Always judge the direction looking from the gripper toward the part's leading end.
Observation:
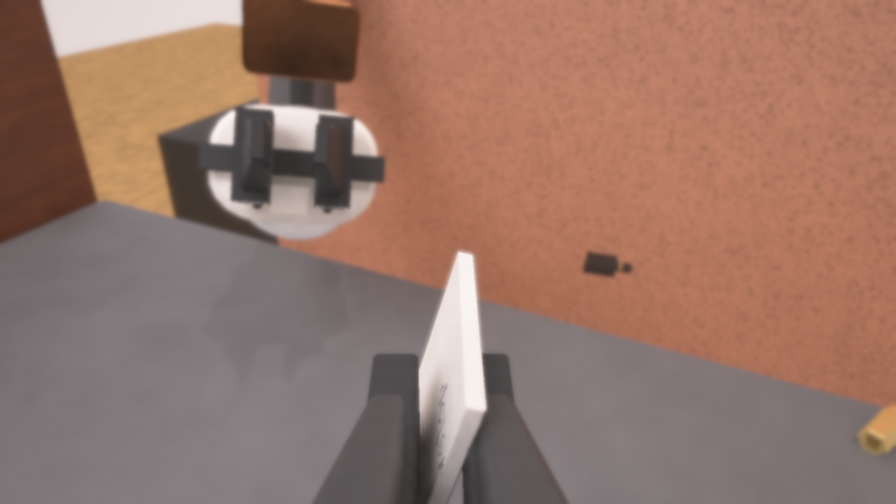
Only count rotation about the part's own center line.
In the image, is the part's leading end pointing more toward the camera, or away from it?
away
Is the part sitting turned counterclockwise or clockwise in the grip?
clockwise
